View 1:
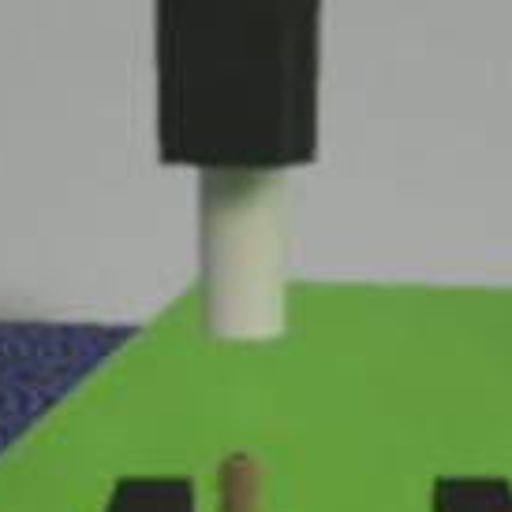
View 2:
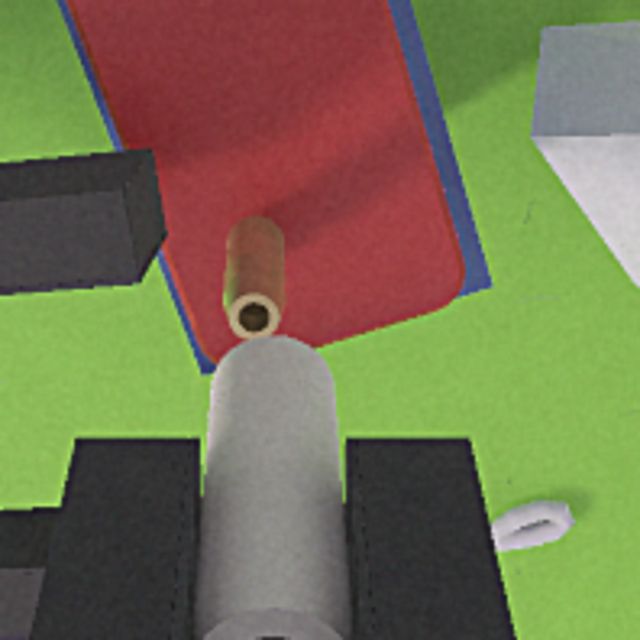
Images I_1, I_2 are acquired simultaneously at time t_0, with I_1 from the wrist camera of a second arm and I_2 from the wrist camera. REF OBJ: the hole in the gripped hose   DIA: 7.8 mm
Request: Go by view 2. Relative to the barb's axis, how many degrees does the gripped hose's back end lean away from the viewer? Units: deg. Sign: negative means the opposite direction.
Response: 0
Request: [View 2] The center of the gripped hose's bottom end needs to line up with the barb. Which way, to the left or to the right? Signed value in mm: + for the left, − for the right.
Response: +2.2
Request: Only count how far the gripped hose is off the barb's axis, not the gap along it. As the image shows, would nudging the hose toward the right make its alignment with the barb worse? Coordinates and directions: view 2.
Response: Yes
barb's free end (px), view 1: [238, 456]
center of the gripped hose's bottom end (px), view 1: [241, 332]
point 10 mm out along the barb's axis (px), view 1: [238, 396]
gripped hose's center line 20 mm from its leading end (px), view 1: [241, 199]
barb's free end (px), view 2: [254, 317]
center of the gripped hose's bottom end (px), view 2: [272, 391]
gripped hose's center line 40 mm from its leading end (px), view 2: [272, 599]
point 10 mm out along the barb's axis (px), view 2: [253, 353]
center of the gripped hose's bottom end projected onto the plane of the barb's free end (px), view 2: [272, 318]
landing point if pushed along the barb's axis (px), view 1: [241, 452]
